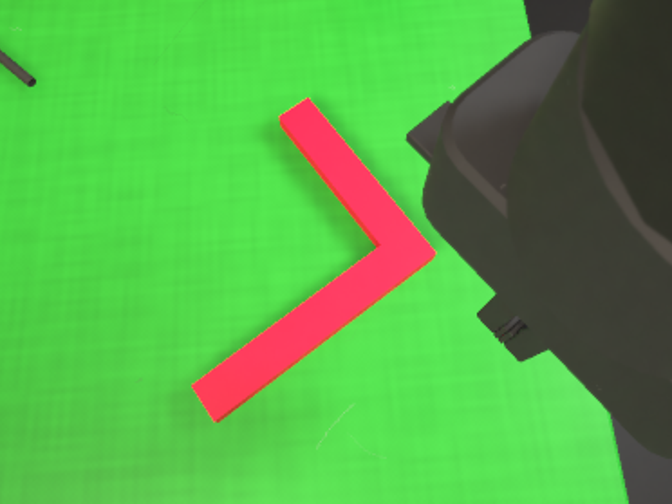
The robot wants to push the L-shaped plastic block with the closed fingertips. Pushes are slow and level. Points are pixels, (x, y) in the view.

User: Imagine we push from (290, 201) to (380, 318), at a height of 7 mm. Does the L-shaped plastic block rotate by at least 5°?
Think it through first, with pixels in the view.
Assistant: In the view, it goes mostly down.
The center of mass is at (328, 256).
The push's line passes through the center of mass.
Pushing down, through the center of mass, slides it with almost no turn.
Answer: No
